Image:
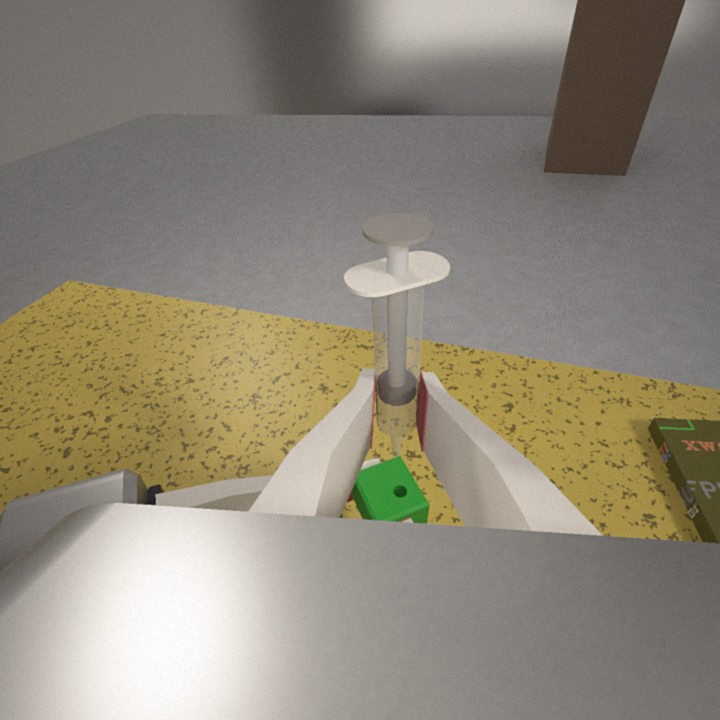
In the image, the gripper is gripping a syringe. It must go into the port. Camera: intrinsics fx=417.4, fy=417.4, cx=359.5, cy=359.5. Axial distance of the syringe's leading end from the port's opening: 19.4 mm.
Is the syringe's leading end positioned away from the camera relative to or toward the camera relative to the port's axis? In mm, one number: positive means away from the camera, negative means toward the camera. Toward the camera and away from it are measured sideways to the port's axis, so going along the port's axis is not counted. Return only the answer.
9

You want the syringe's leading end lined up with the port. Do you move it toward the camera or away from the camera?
toward

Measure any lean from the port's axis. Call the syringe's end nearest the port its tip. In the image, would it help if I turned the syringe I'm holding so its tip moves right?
No
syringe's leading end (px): (396, 452)
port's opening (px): (400, 491)
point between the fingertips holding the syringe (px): (396, 396)
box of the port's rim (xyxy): [393, 485, 407, 497]
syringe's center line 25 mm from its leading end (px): (396, 417)
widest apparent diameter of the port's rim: 14 px
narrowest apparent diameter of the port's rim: 12 px
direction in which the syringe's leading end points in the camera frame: [0.05, 0.76, 0.65]
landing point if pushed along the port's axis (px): (395, 475)
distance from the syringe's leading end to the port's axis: 9 mm
